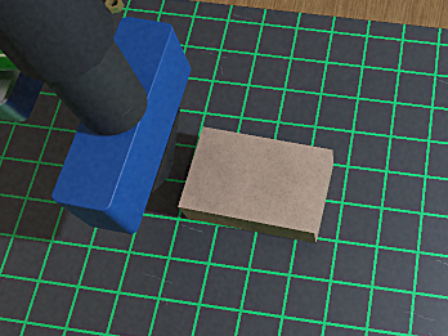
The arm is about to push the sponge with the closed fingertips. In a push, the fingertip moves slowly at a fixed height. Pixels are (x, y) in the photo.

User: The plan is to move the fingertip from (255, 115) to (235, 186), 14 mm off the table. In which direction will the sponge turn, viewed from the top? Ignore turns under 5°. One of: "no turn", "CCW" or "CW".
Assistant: CCW

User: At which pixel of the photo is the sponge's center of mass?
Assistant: (259, 184)

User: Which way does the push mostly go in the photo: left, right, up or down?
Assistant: down
